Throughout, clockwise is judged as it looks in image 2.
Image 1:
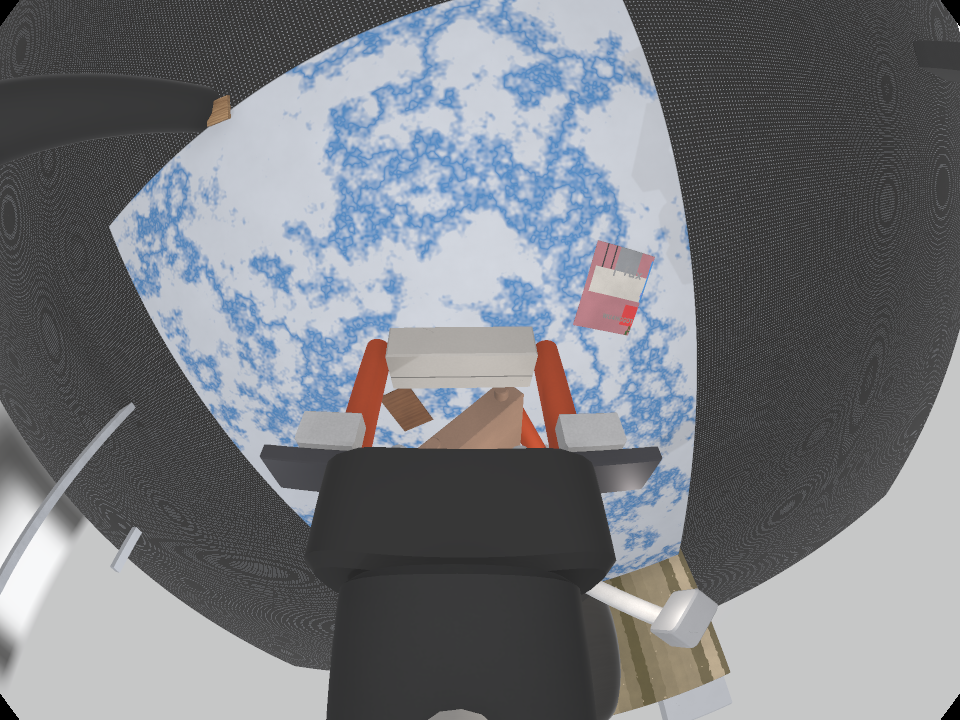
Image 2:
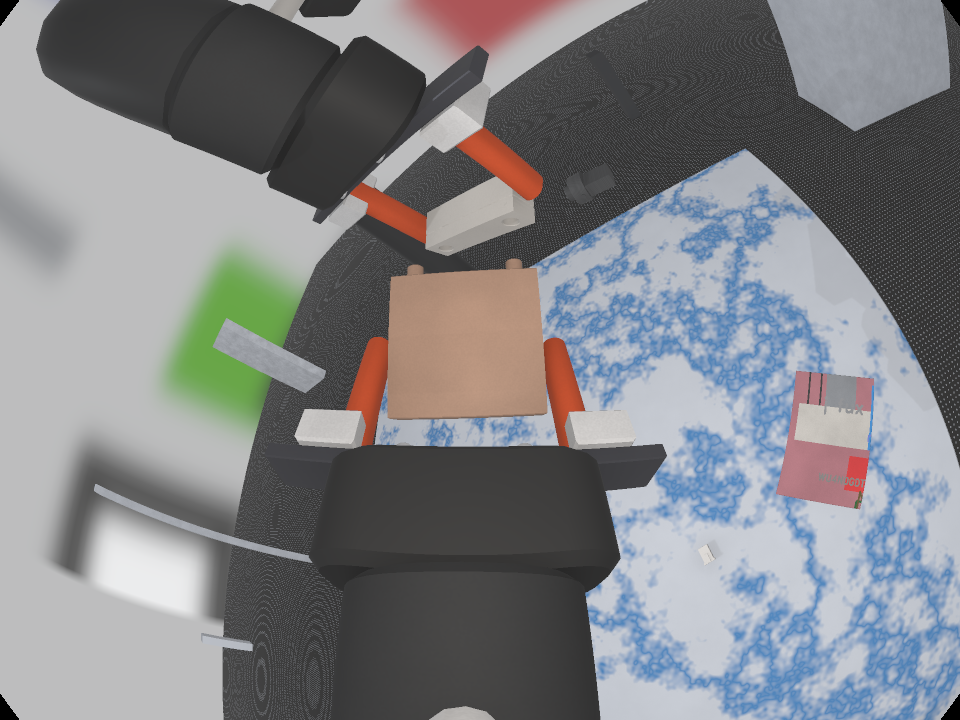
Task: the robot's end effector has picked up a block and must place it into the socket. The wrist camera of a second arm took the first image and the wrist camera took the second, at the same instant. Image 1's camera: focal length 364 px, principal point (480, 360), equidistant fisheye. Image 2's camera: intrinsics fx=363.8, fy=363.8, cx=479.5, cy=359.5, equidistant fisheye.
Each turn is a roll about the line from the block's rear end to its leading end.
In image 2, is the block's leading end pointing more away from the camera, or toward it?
away

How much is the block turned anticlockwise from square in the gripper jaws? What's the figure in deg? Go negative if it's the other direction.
4.8

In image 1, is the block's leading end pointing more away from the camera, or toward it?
toward
